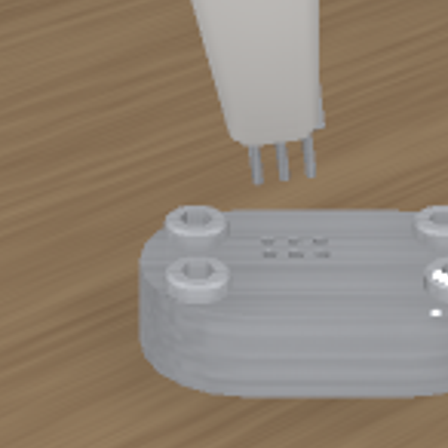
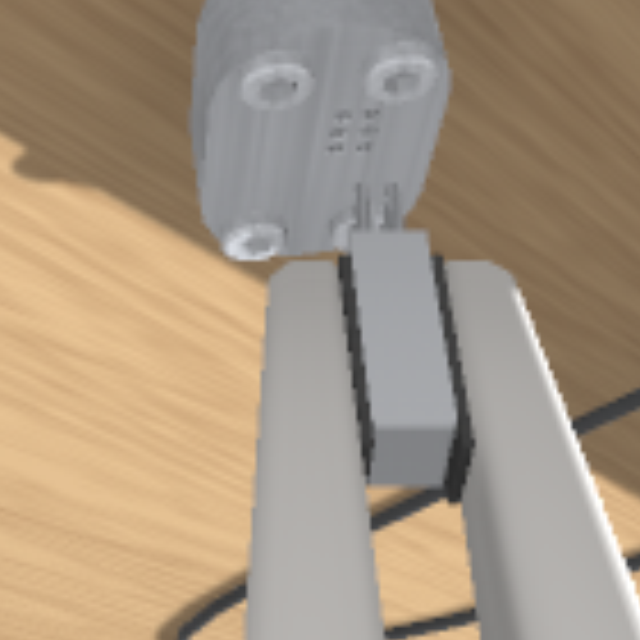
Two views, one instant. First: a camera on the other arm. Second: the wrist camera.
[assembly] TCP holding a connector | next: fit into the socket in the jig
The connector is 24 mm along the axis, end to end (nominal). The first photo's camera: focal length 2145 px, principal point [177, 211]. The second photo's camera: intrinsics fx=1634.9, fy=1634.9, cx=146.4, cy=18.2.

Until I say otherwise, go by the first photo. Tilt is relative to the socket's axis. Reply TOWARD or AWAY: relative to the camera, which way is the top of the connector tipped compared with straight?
TOWARD

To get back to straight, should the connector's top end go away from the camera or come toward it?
Away

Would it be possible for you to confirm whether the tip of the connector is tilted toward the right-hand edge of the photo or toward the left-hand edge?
It is tilted toward the right-hand edge.
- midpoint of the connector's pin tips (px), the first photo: [284, 171]
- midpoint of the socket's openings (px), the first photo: [294, 247]
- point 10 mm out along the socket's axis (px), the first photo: [298, 155]
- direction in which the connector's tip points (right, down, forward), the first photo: [0.14, 0.82, 0.55]
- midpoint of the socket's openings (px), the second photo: [353, 132]
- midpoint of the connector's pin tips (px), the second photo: [373, 206]
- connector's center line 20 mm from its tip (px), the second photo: [402, 415]
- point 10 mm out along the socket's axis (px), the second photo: [374, 232]
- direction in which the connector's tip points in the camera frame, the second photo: [-0.01, -0.68, 0.73]
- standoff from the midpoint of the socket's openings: 8 mm
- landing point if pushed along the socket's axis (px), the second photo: [356, 124]
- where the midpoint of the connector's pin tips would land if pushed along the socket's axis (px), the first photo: [281, 247]

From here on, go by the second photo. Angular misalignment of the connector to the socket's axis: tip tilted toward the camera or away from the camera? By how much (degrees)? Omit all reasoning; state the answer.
away, 9 degrees

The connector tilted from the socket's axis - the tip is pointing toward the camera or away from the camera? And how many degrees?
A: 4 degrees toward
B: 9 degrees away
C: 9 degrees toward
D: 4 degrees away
B
